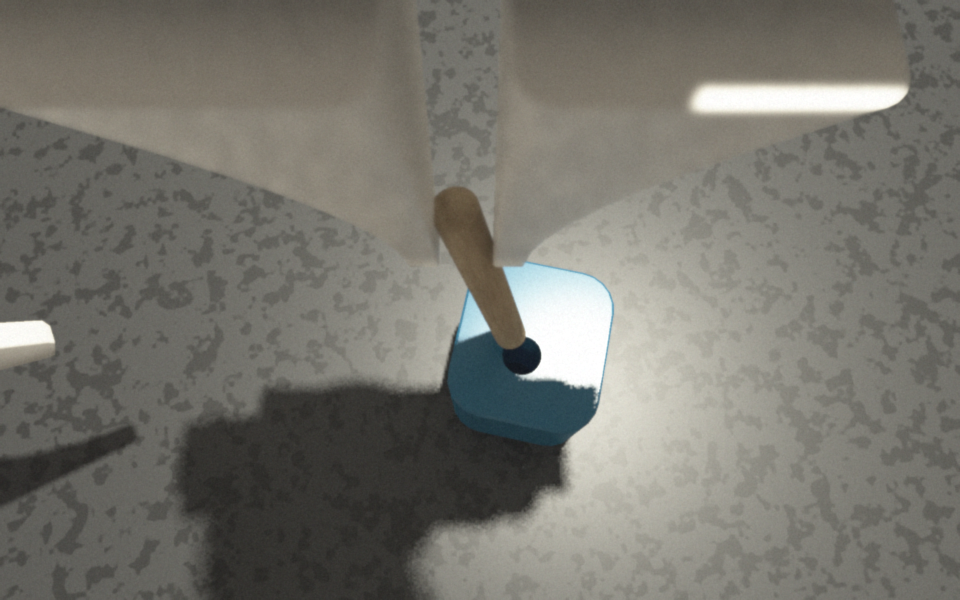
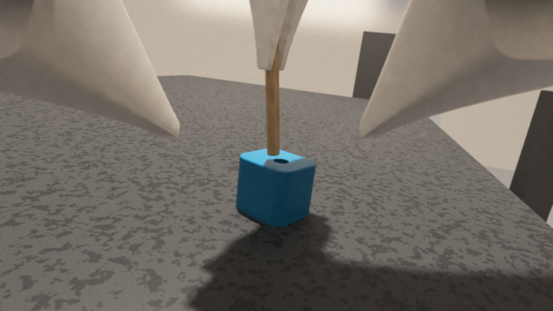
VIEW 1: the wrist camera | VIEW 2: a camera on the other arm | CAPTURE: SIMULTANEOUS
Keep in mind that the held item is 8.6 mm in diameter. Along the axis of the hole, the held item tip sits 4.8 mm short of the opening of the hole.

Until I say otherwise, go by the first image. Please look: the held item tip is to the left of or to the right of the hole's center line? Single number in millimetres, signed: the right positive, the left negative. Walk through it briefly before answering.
Lower end at (510, 333), hole at (522, 355)
Gap along the axis ≈ 4.8 mm
Pushed straight in, it lands at (509, 338)
Its miss has a component of 12.5 px to the left
Scale that way ≈ 3.6 px/mm
Offset = 12.5 / 3.6 = 3.5 mm
=> -3.5

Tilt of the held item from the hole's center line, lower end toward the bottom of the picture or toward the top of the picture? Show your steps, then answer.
Lower end at (510, 333)
50 mm back along its center line: (478, 263)
If it were straight, that would be at (520, 272)
The difference has a component of 9.9 px toward the top of the picture
At about 4.67 px/mm, that's 9.9 / 4.67 = 2.1 mm
Its upper end leans asin(2.1 / 50) = 2° that way, so its lower end points toward the bottom of the picture
=> down

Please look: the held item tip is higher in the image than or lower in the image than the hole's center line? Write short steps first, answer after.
Lower end at (510, 333), hole at (522, 355)
Gap along the axis ≈ 4.8 mm
Pushed straight in, it lands at (509, 338)
Its miss has a component of 17.2 px toward the top of the picture
Scale that way ≈ 3.51 px/mm
Offset = 17.2 / 3.51 = 4.9 mm
=> higher

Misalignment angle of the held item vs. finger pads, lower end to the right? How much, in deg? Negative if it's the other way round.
10

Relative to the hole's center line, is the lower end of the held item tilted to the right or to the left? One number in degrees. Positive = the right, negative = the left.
10

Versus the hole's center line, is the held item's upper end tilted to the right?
no
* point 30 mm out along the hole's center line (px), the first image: (529, 327)
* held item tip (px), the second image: (273, 153)
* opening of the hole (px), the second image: (281, 161)
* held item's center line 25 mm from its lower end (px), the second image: (272, 118)
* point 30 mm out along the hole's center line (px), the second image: (286, 118)
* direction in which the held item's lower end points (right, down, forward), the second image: [0.01, 0.92, 0.40]
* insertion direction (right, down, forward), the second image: [-0.11, 0.95, 0.28]
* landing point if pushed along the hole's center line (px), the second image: (272, 160)

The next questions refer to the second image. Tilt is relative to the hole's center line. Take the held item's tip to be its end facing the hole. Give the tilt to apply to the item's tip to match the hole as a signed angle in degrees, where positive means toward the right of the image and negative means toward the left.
-7°

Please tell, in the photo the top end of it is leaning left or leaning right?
left

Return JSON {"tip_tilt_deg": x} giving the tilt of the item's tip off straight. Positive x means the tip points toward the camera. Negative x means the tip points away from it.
{"tip_tilt_deg": -8}

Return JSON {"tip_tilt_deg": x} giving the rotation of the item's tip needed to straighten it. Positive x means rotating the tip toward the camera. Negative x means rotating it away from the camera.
{"tip_tilt_deg": 8}
